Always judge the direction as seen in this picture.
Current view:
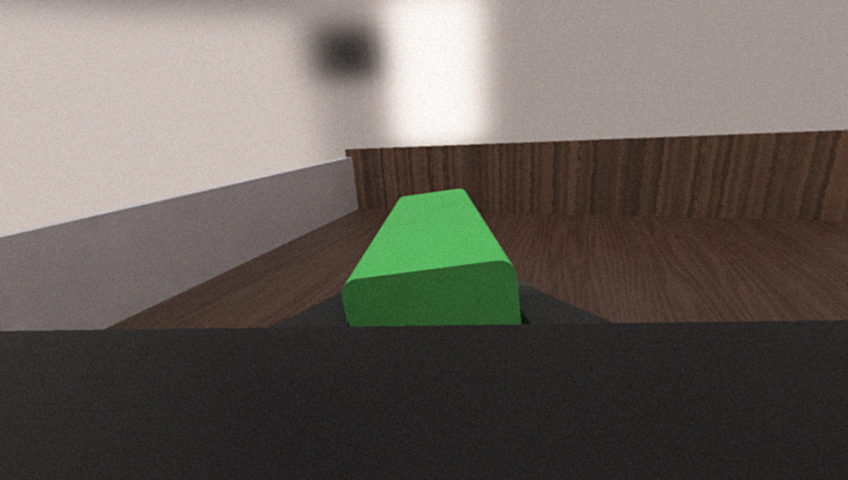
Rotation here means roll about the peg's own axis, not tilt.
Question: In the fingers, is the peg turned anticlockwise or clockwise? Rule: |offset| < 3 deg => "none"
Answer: anticlockwise
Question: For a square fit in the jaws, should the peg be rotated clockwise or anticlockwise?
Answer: clockwise
